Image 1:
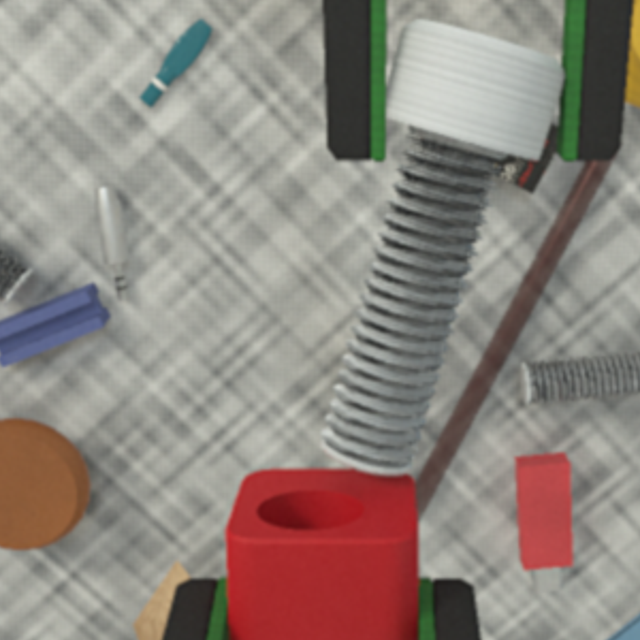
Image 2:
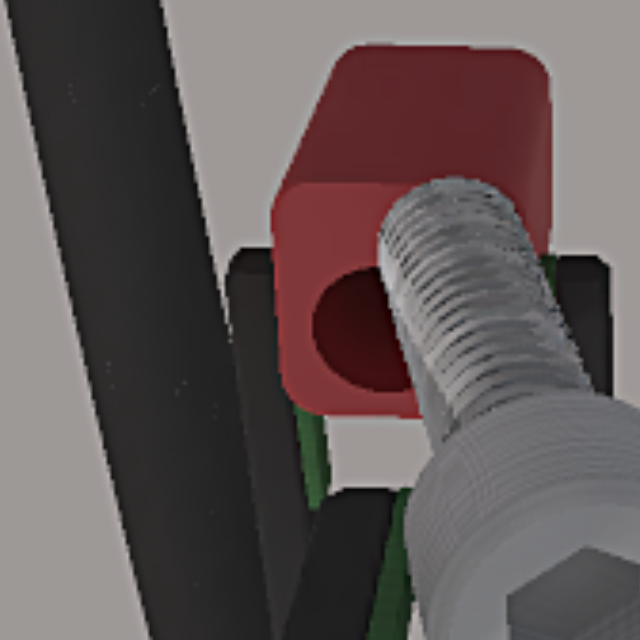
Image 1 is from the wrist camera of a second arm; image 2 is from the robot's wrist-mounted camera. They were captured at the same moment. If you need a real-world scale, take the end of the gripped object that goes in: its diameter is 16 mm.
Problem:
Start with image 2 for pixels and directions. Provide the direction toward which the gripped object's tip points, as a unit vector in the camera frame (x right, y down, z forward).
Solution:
[-0.27, -0.41, 0.87]

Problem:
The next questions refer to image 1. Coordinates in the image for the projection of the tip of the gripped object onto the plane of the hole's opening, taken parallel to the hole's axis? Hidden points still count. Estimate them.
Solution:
(365, 478)

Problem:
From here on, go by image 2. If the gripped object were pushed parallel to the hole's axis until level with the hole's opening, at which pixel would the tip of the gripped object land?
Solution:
(452, 224)

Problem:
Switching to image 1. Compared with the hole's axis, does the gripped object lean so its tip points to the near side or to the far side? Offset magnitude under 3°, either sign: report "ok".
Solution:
ok

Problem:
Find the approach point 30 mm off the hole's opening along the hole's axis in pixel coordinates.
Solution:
(307, 313)

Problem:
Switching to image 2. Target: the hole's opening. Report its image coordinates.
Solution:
(384, 330)

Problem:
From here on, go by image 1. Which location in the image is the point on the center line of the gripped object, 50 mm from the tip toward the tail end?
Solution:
(454, 152)

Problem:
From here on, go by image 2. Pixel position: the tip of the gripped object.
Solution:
(449, 240)

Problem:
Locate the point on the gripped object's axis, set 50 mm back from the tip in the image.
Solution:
(542, 501)

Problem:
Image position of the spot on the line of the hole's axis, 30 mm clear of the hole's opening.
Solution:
(340, 481)

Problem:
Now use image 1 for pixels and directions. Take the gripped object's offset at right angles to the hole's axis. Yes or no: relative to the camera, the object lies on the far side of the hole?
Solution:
Yes

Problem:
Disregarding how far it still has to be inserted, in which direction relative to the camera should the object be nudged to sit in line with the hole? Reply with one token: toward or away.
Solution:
toward

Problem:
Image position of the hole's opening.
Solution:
(310, 509)

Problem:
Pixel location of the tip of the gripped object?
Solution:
(364, 456)
